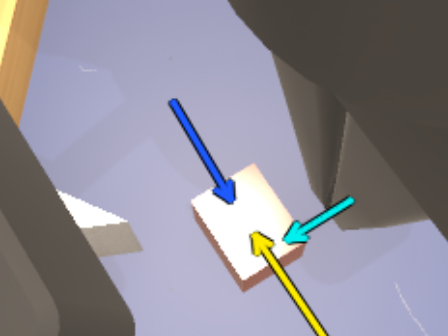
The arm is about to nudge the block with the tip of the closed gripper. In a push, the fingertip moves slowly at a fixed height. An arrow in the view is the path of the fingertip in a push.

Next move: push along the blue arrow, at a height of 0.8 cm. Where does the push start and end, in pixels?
From (173, 102) to (230, 199)

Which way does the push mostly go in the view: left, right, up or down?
down

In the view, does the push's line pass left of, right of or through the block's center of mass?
Through it

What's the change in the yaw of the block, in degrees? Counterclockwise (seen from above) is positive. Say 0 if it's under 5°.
0
